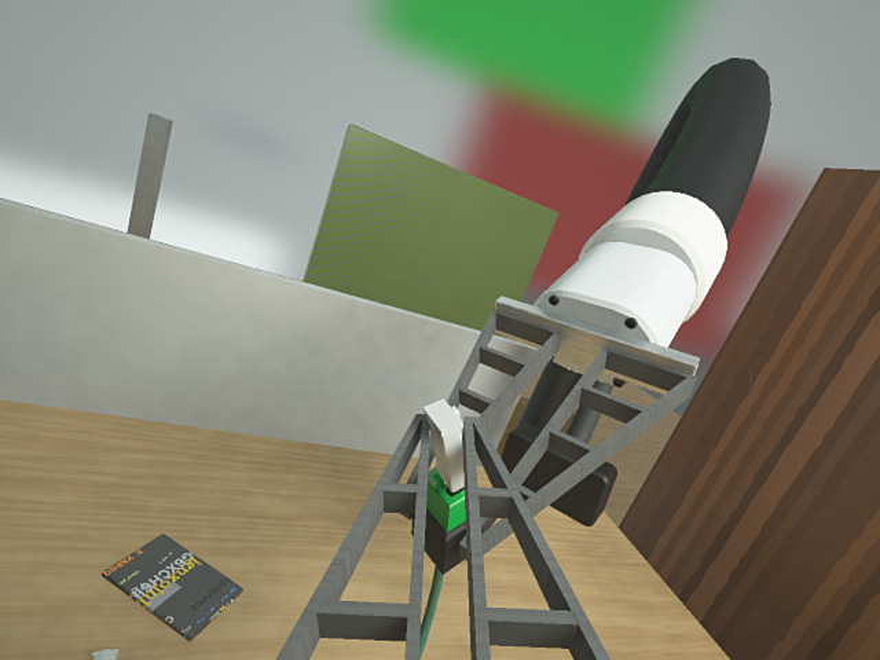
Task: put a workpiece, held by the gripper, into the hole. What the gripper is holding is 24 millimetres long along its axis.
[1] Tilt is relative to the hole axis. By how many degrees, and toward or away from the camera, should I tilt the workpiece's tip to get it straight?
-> 3 degrees, toward the camera.

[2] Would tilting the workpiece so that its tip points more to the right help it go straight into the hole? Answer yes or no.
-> no

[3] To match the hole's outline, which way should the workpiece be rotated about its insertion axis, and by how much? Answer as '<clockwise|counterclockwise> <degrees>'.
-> counterclockwise 10

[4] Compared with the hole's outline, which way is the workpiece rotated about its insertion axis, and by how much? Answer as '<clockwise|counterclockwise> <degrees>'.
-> clockwise 10

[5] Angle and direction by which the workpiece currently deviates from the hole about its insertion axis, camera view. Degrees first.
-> 10° clockwise

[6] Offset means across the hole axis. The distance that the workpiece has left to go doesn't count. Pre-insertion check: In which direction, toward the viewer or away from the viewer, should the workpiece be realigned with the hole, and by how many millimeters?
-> Away from the viewer, 0.9 mm

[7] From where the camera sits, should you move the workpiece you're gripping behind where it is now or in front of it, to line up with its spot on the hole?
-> Behind

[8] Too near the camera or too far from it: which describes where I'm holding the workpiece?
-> Too near the camera.

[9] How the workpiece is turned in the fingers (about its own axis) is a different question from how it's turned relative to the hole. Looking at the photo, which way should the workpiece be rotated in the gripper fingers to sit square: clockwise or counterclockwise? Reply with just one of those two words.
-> clockwise

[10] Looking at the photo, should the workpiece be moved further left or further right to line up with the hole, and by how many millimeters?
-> Further left, 1.1 mm

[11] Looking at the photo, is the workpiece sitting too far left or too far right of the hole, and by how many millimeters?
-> Too far right, 1.1 mm

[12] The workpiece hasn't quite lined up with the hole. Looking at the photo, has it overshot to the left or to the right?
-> It has overshot to the right.
